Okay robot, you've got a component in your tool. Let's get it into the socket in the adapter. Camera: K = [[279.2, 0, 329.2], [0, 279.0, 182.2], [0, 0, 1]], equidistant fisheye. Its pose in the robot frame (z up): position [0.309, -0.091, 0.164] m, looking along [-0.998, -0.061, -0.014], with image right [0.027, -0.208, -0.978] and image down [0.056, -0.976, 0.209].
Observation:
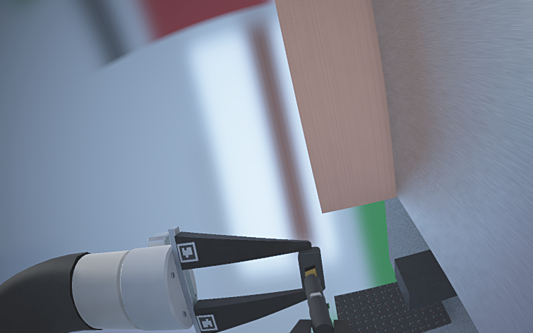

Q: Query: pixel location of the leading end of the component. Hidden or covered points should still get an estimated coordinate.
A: (310, 276)
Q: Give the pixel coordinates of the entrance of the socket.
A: (310, 273)
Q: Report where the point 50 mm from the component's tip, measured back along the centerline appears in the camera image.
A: (318, 311)
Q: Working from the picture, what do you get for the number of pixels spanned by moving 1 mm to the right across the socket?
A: 1.3
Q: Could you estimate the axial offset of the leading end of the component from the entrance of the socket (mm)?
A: 7.3 mm
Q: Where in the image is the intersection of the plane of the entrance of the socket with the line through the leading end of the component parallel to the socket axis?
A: (310, 272)
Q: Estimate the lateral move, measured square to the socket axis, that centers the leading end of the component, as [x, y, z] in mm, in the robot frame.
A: [0.0, -0.2, 0.1]
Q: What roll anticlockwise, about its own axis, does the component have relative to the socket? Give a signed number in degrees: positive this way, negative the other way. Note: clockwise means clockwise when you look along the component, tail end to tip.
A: 1
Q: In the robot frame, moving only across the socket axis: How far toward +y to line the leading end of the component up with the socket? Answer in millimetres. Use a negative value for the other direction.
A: -0.2
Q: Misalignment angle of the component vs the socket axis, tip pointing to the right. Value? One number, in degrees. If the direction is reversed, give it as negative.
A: -5
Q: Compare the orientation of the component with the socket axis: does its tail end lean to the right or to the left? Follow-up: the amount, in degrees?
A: Right, 5°
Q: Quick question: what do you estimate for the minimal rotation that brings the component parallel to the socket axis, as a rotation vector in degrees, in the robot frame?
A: [0, -4, 5]
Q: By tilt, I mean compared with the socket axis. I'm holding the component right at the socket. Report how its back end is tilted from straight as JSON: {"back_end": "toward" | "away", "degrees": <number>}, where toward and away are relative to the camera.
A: {"back_end": "away", "degrees": 4}
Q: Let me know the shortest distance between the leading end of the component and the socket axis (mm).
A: 0.3 mm
